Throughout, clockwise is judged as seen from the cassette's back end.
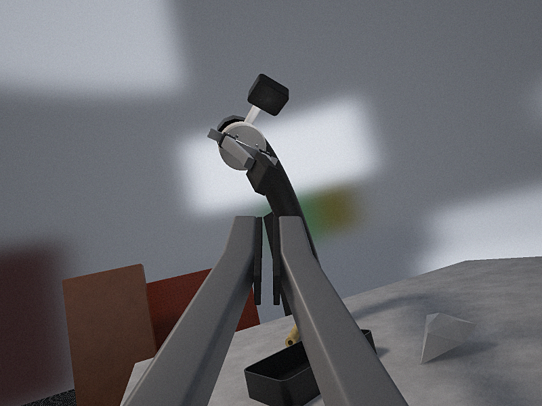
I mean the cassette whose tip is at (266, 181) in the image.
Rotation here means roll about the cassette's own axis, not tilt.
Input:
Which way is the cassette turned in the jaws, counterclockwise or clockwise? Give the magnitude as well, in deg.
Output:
0°
